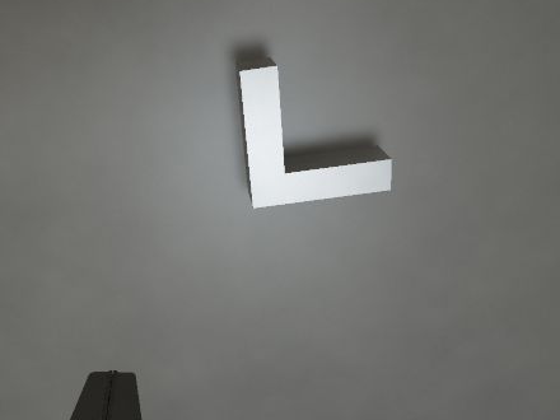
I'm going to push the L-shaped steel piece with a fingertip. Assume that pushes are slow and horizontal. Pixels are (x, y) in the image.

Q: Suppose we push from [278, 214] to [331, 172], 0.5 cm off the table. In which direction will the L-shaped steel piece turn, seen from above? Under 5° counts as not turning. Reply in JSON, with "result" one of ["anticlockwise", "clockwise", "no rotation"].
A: {"result": "anticlockwise"}
